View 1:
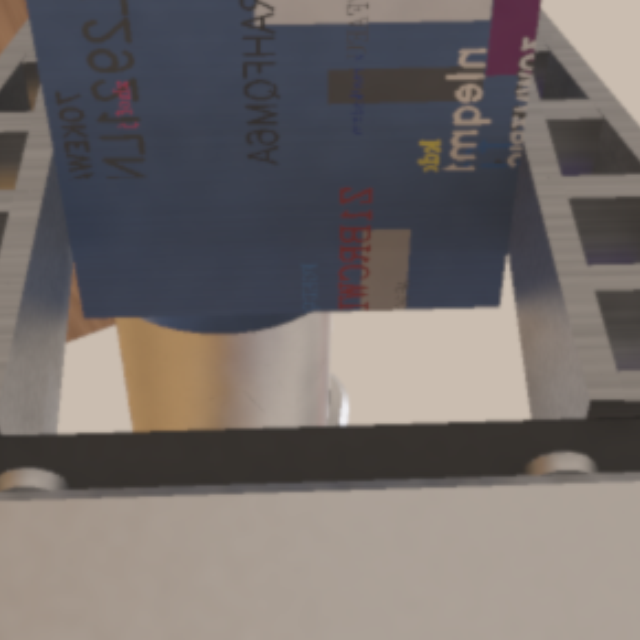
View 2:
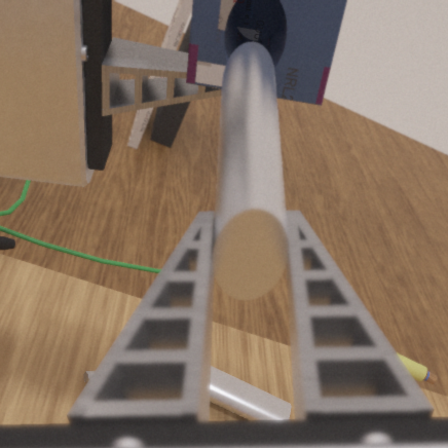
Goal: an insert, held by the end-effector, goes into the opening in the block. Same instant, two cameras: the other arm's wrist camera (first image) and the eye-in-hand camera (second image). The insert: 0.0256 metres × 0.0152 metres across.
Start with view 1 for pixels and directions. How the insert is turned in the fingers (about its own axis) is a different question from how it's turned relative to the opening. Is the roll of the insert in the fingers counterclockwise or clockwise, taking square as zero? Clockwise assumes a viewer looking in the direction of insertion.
Clockwise

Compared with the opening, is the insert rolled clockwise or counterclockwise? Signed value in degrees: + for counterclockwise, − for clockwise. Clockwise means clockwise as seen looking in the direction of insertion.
1

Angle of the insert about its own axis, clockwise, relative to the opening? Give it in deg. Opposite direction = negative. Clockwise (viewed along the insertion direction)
-1

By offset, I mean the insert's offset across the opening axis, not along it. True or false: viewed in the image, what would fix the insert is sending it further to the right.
True

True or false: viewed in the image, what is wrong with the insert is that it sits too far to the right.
False
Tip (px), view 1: x=221, y=279
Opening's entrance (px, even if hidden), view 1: x=282, y=172
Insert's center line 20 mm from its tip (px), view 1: x=227, y=377
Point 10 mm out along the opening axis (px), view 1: x=284, y=236
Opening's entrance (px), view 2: x=255, y=37
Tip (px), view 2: x=248, y=84
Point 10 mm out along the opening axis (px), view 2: x=253, y=50
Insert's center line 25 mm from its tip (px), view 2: x=248, y=129
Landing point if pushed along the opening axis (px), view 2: x=251, y=59
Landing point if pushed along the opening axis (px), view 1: x=214, y=175

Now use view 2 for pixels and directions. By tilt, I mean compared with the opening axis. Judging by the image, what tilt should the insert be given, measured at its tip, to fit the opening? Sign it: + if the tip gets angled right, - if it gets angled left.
3°

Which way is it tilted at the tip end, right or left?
left
